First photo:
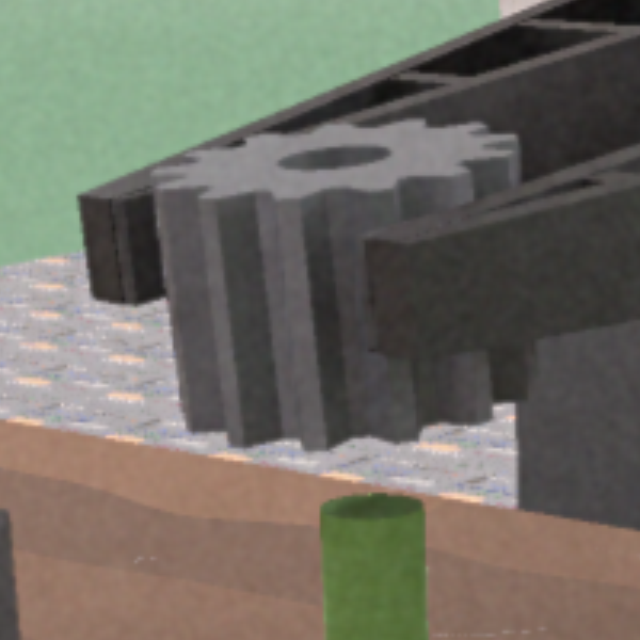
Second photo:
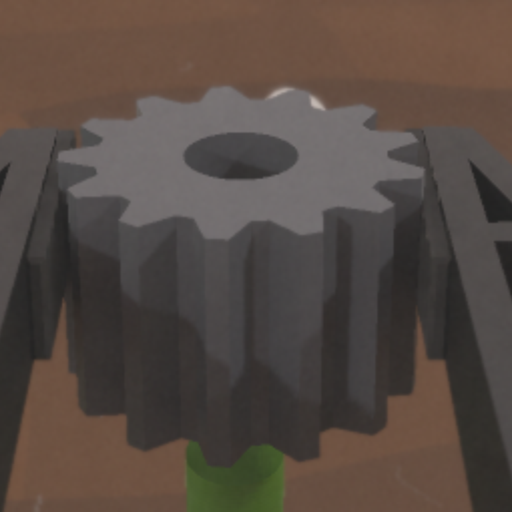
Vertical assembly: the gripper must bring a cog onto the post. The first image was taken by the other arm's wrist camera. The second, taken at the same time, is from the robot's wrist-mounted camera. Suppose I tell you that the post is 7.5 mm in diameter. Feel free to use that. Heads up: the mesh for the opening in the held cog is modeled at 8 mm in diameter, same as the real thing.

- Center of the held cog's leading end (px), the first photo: (360, 397)
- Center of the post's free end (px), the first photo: (372, 506)
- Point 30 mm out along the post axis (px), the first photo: (357, 80)
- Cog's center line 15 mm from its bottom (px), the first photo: (337, 187)
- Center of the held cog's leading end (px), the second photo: (241, 367)
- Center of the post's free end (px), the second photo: (234, 452)
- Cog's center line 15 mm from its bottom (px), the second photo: (241, 182)
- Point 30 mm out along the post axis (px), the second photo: (231, 102)
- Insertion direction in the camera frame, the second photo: [0.01, 0.87, 0.49]
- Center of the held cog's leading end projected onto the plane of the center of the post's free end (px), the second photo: (242, 451)
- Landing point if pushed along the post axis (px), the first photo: (364, 505)
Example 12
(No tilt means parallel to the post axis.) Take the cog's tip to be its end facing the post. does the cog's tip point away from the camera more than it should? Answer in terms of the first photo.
yes
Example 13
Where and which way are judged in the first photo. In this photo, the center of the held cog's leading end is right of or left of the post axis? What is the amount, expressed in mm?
Left, 1 mm
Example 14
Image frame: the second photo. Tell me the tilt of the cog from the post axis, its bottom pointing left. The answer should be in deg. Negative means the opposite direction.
0
